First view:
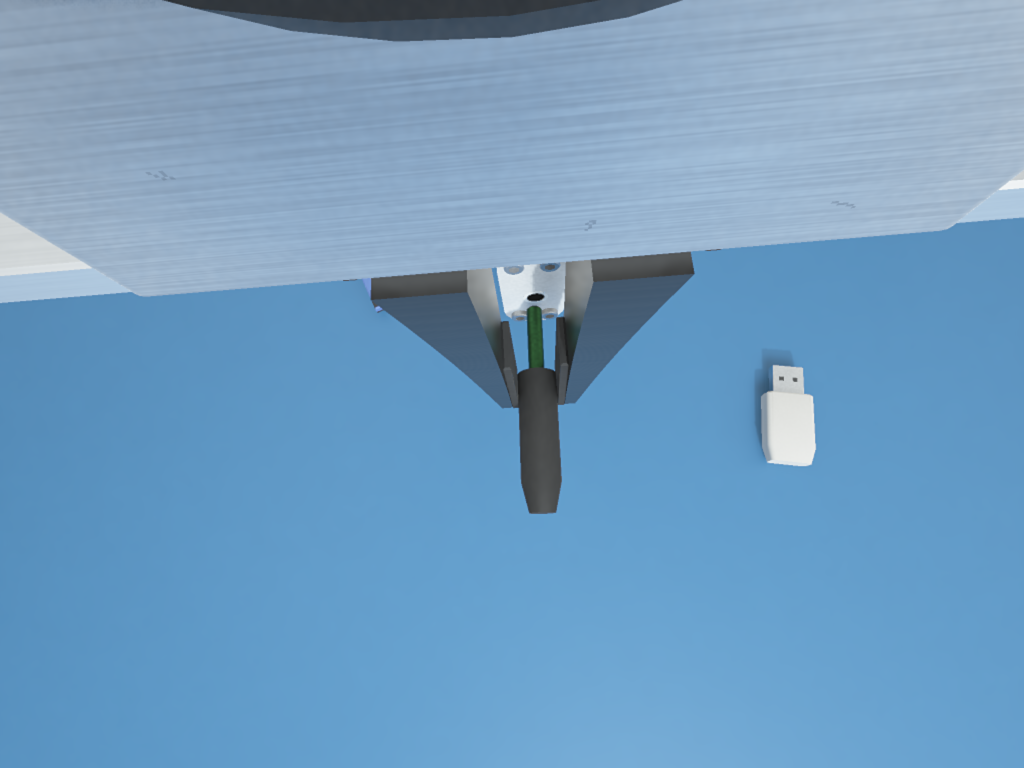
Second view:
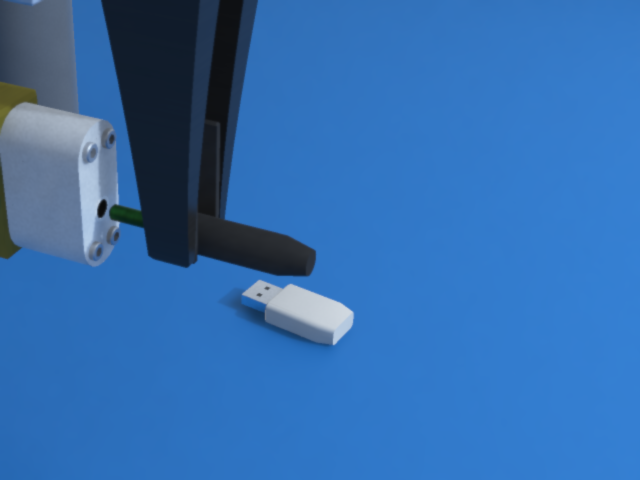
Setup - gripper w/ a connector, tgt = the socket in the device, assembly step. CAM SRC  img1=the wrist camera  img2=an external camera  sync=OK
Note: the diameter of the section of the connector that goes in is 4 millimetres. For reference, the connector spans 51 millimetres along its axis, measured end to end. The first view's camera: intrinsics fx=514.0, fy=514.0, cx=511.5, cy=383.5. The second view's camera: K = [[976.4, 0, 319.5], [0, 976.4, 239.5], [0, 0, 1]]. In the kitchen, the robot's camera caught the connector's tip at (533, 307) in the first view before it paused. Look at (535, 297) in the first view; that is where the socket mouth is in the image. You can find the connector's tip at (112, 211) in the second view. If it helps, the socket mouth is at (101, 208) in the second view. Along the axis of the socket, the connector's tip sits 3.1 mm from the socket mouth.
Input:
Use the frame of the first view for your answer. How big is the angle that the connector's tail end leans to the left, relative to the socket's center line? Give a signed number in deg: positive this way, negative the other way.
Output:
2
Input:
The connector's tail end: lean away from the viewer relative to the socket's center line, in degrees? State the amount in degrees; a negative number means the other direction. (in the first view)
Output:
-1
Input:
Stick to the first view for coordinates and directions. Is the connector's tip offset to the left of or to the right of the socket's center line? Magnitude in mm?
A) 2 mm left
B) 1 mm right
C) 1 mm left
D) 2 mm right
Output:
C
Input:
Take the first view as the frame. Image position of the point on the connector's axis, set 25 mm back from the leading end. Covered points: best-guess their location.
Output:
(537, 401)
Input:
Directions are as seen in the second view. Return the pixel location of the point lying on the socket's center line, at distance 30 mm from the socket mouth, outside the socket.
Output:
(215, 237)
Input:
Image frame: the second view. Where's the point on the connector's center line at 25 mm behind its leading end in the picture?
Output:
(205, 235)
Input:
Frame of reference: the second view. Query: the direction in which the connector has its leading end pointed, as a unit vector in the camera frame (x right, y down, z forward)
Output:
[-0.93, -0.23, 0.29]
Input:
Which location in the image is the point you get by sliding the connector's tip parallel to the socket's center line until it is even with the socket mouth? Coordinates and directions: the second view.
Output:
(100, 208)
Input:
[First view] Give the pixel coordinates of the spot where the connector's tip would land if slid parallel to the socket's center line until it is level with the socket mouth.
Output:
(533, 296)
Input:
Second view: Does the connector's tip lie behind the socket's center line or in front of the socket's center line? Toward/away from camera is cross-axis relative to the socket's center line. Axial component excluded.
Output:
In front
